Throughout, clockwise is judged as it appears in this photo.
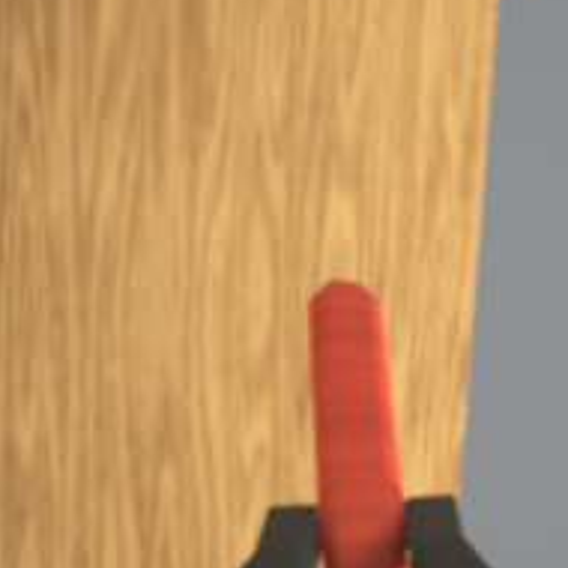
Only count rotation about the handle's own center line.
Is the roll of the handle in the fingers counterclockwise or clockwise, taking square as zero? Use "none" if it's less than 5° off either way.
Clockwise

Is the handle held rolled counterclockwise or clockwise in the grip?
Clockwise
